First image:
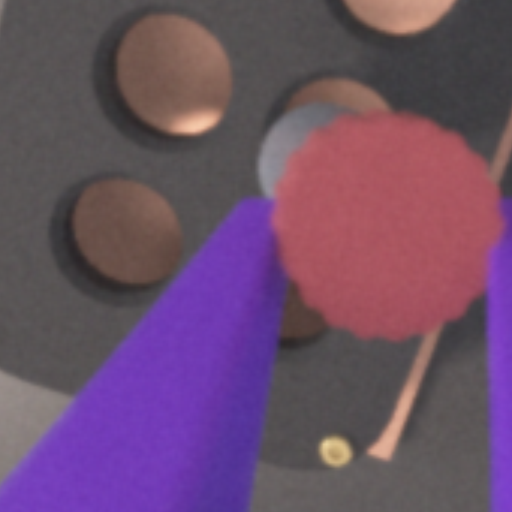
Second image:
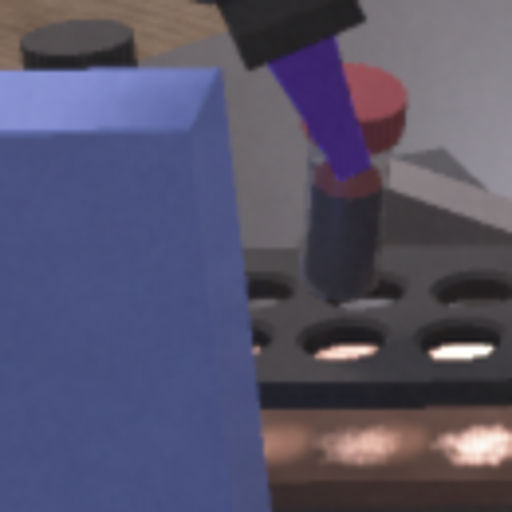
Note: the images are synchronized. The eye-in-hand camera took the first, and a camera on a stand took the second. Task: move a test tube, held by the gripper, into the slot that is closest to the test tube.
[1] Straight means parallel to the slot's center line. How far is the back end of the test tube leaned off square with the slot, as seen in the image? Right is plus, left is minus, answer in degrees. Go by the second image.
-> 8°
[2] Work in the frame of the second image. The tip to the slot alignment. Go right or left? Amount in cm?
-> Right, 0.01 cm
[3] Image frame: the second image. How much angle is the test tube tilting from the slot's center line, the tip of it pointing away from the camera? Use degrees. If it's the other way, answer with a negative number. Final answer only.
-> 15
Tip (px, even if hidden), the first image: [323, 166]
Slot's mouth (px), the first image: [336, 143]
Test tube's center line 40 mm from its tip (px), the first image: [389, 225]
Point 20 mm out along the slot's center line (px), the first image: [312, 184]
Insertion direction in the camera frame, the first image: [0.02, -0.33, 0.94]
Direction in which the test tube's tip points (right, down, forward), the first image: [-0.25, -0.22, 0.94]
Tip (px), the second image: [338, 280]
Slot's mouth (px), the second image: [344, 337]
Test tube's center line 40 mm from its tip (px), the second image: [354, 102]
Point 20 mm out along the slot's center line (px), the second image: [335, 238]
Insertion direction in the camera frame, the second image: [0.01, 0.91, 0.41]
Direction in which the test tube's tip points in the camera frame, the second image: [-0.19, 0.79, 0.59]
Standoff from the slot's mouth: 1.16 cm
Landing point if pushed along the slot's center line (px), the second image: [343, 337]
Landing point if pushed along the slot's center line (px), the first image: [336, 144]
